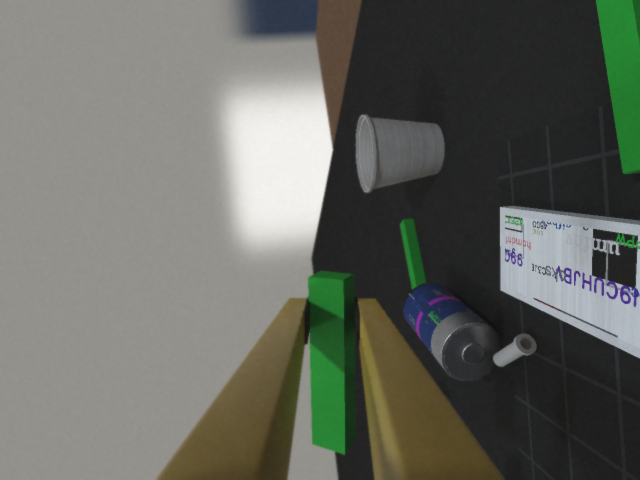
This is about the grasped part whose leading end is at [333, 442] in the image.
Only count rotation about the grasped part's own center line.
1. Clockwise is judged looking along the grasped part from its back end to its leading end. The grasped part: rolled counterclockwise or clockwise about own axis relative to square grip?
Clockwise
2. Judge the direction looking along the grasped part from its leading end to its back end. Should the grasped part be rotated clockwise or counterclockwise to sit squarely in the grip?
Clockwise
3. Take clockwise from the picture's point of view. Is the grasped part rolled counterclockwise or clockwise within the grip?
Clockwise
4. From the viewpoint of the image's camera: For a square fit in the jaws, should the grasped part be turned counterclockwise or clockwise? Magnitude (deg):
Counterclockwise, 25 deg
